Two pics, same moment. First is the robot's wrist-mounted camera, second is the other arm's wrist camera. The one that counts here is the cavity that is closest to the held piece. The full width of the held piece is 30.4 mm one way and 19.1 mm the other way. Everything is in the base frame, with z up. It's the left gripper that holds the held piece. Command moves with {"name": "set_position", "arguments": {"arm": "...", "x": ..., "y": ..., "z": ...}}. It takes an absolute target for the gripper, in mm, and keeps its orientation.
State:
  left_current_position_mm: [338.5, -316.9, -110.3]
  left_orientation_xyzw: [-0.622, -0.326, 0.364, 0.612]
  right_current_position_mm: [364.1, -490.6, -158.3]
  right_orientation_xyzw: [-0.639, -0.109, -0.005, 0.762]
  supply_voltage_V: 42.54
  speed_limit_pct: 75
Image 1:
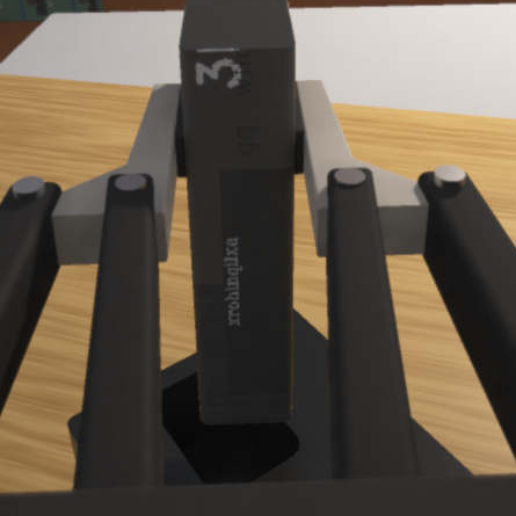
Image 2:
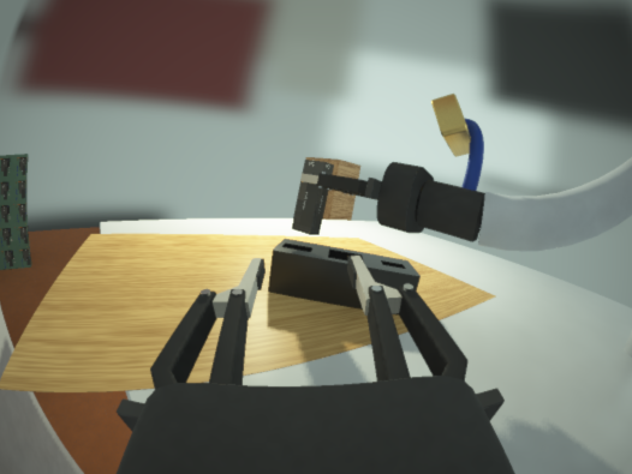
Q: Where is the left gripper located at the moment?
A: [338.5, -316.9, -110.3]
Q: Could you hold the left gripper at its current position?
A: {"name": "set_position", "arguments": {"arm": "left", "x": 338.5, "y": -316.9, "z": -110.3}}
